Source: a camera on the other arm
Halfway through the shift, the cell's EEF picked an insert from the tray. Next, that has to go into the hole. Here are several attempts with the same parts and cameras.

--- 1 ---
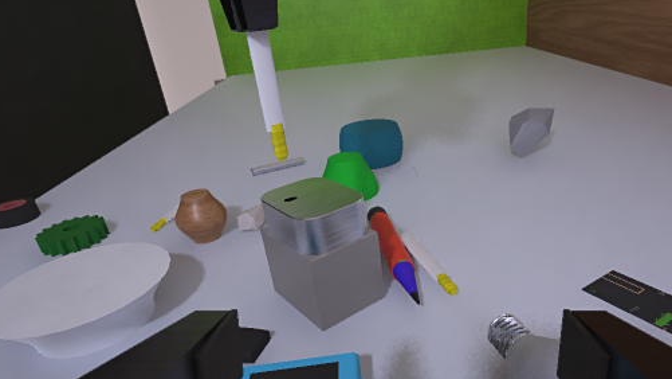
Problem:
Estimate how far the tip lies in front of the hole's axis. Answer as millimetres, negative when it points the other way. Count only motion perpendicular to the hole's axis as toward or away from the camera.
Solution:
0.0
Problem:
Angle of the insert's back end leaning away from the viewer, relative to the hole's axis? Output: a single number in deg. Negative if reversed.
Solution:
0

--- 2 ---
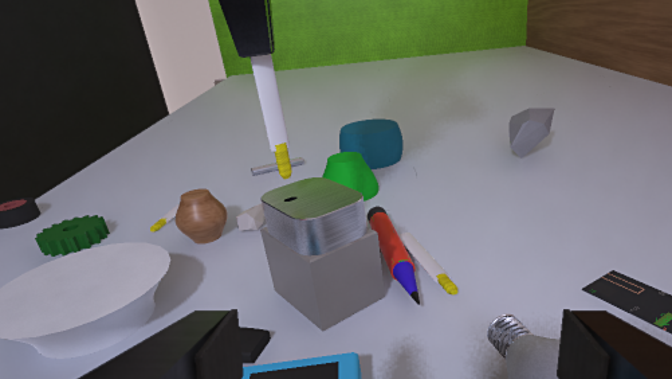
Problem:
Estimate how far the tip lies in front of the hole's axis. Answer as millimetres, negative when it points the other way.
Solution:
-1.8
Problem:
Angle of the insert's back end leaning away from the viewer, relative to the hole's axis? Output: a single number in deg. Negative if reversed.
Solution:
+2

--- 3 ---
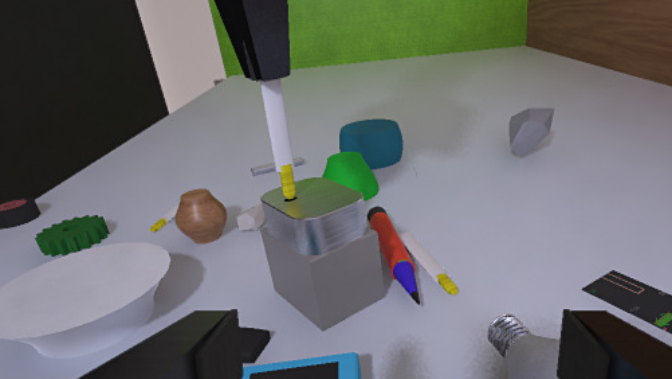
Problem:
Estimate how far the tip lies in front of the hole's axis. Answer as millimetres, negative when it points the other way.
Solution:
0.0
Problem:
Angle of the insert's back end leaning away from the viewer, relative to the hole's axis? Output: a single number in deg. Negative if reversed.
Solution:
+1

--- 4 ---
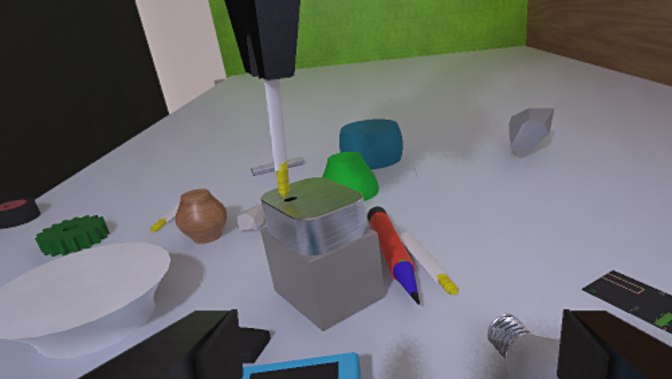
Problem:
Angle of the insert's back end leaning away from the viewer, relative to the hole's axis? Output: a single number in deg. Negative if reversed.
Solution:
-4
